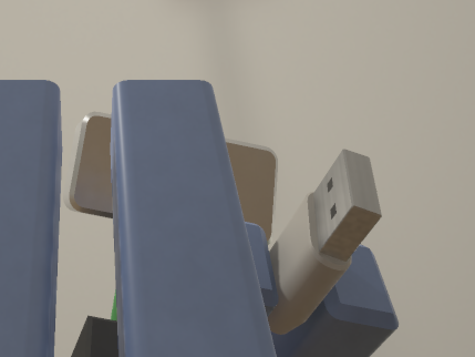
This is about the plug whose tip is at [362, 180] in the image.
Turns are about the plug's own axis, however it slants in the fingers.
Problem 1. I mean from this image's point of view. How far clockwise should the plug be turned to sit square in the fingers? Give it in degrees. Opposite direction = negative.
-11
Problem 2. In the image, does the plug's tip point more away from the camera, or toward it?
Toward
